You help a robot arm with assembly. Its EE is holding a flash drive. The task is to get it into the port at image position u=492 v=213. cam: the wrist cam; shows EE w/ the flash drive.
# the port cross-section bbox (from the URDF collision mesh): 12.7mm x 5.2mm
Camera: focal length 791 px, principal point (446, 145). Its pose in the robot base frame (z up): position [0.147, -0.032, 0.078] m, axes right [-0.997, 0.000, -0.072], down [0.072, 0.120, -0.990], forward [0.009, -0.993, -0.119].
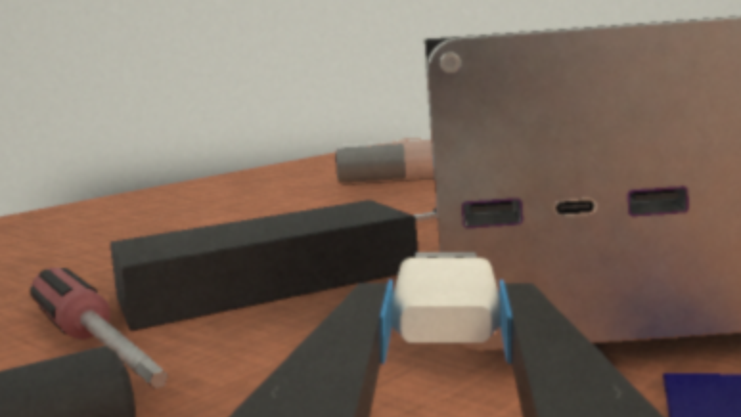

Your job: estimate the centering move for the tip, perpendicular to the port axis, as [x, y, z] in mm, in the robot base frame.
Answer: [-10.9, 0.0, 5.1]
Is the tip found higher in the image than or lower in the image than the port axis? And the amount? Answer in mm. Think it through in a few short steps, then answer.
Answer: Tip at (445, 262), port at (492, 213)
Gap along the axis ≈ 20.4 mm
Pushed straight in, it lands at (445, 238)
Its miss has a component of 25.6 px down in the image
Scale that way ≈ 4.33 px/mm
Offset = 25.6 / 4.33 = 5.9 mm
=> 5.9 mm lower
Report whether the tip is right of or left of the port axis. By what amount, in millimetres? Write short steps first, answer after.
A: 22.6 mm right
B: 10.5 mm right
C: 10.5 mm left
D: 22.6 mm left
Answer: Tip at (445, 262), port at (492, 213)
Gap along the axis ≈ 20.4 mm
Pushed straight in, it lands at (445, 238)
Its miss has a component of 46.3 px left
Scale that way ≈ 4.42 px/mm
Offset = 46.3 / 4.42 = 10.5 mm
=> C
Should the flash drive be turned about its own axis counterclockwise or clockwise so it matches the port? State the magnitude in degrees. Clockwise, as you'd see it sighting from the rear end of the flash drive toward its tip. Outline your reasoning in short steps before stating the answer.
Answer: Across its tip, its midline runs from (416, 262) to (475, 262)
Matched to the port, that would run from (416, 265) to (475, 260)
So it's rolled about 4° clockwise
=> 4° counterclockwise
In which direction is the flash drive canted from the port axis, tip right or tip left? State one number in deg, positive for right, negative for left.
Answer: 0
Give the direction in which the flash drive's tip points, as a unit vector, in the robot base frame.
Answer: [0.01, -1.00, -0.06]
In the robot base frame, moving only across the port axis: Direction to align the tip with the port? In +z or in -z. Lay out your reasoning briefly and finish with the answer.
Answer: Move right ≈ 10.5 mm, along [-1.00, 0.00, -0.07]
Move down in the image ≈ -5.9 mm, along [0.07, 0.00, -1.00]
z: 10.5 × -0.07 + -5.9 × -1.0 = 5.2 mm
=> +z
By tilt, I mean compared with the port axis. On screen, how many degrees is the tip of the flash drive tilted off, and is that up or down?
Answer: 3°, down
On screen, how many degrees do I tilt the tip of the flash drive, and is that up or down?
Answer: 3°, up
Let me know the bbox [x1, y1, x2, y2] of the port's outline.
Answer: [463, 199, 521, 226]
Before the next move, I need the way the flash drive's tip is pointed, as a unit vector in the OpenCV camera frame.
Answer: [0.00, -0.06, 1.00]
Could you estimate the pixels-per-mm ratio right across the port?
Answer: 4.4
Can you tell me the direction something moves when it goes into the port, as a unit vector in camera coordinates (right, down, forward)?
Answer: [0.00, -0.12, 0.99]
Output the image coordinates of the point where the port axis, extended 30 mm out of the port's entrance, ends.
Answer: (501, 245)
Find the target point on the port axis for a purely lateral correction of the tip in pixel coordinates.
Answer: (498, 234)
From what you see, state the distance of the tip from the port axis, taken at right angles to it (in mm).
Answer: 12.0
